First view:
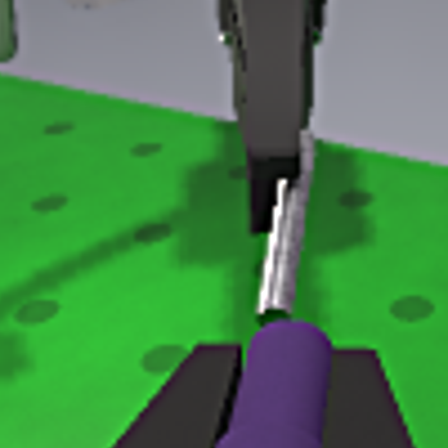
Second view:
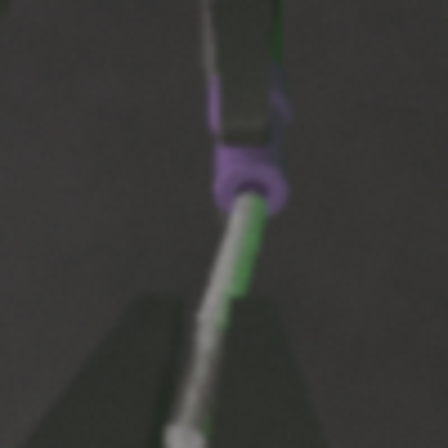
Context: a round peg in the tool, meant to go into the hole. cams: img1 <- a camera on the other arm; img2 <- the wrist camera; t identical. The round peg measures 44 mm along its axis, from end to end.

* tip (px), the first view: x=274, y=320
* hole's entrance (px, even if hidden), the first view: x=291, y=354
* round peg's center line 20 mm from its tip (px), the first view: x=288, y=228
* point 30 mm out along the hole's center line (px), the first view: x=312, y=242
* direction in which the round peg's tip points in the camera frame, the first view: [-0.01, 0.51, -0.86]
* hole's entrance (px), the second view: x=252, y=193
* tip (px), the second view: x=251, y=206
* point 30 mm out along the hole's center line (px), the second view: x=254, y=328
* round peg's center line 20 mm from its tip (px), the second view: x=225, y=295
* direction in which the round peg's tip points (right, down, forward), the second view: [0.13, -0.45, 0.88]
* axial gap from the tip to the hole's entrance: 8 mm
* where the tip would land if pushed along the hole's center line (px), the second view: x=251, y=177
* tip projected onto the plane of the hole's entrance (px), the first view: x=266, y=352
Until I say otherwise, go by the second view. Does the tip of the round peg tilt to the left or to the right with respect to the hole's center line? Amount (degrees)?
11.4 degrees right
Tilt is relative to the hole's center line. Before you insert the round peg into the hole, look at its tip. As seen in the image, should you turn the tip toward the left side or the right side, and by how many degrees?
The left side, 11.4 degrees
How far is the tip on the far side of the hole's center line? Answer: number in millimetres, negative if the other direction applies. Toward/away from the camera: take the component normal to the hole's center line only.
-3
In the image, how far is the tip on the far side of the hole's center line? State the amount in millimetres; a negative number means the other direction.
-3
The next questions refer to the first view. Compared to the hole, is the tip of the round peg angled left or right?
Right.
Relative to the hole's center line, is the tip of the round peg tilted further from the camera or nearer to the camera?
further
